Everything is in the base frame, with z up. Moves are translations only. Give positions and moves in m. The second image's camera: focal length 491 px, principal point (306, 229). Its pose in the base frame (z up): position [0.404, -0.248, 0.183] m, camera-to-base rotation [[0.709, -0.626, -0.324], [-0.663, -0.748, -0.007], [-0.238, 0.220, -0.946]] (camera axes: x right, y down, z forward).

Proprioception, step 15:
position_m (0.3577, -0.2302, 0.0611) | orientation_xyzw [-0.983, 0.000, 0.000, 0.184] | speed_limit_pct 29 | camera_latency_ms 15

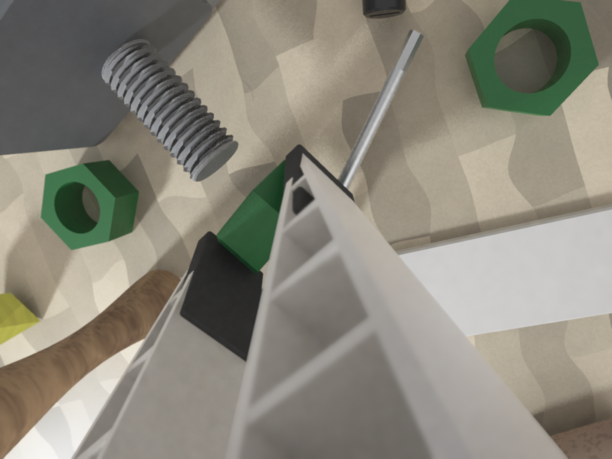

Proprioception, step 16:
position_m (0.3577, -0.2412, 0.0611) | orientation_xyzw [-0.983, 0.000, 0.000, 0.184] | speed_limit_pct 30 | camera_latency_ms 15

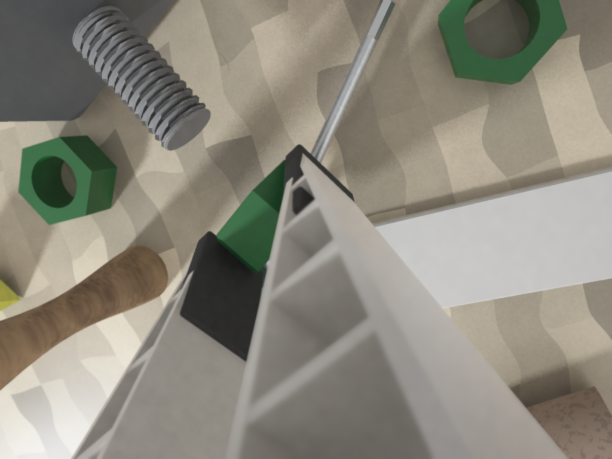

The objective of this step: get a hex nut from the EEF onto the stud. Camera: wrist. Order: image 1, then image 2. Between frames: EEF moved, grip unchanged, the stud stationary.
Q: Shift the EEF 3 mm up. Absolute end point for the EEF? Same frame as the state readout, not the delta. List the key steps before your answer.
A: Now at (0.3577, -0.2412, 0.0611)
Move by (0.0000, 0.0000, 0.0030)
x: 0.3577 + 0.0000 = 0.3577
y: -0.2412 + 0.0000 = -0.2412
z: 0.0611 + 0.0030 = 0.0641
So: (0.3577, -0.2412, 0.0641)
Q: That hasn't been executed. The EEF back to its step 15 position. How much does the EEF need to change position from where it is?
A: (0.0000, 0.0110, 0.0000)
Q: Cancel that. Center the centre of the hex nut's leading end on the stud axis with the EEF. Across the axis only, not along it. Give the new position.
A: (0.3577, -0.2412, 0.0603)
